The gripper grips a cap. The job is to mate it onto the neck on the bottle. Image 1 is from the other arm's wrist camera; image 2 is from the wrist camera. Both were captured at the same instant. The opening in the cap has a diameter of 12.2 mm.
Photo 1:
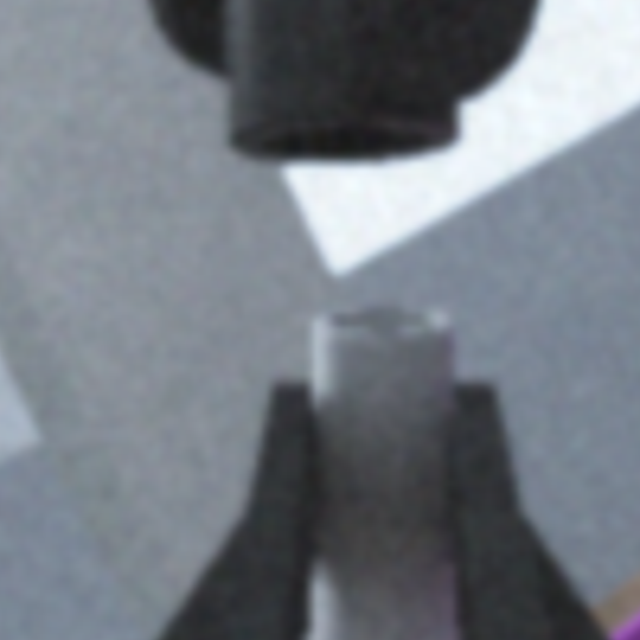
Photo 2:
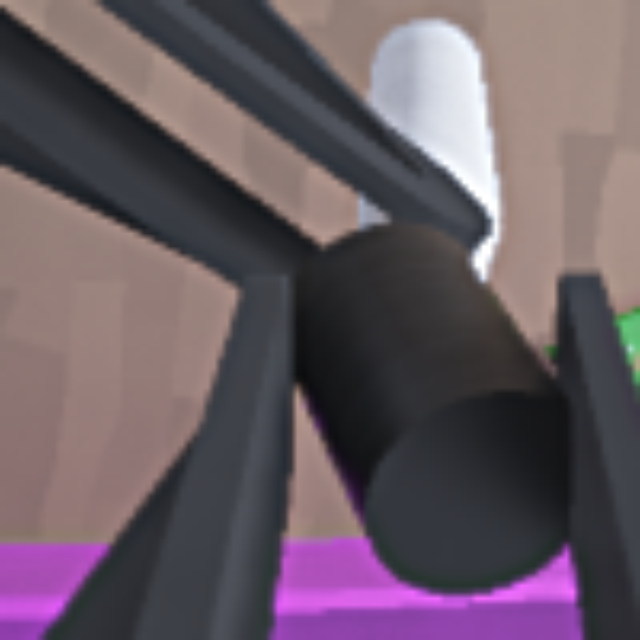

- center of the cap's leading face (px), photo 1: (345, 144)
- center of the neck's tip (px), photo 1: (384, 319)
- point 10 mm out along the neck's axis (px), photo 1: (384, 189)
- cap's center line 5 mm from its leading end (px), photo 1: (343, 77)
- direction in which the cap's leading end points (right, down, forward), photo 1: [0.03, 0.97, -0.24]
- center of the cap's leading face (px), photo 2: (381, 316)
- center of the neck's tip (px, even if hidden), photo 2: (430, 329)
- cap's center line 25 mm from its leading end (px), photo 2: (479, 487)
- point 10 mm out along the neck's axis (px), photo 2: (431, 370)
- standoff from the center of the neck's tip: 14.3 mm
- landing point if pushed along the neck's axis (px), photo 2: (384, 260)
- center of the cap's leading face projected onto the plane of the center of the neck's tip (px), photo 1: (346, 339)
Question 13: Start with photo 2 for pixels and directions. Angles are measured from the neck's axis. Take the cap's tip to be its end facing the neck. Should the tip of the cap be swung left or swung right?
It should be swung right.
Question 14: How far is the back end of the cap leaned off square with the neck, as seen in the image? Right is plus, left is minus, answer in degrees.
17°
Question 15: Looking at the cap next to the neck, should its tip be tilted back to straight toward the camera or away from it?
Its tip should be tilted back away from the camera.
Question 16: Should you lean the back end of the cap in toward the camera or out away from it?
toward
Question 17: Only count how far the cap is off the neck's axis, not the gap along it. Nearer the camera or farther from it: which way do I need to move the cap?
Farther from it.
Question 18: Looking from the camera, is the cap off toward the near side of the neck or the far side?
Near side
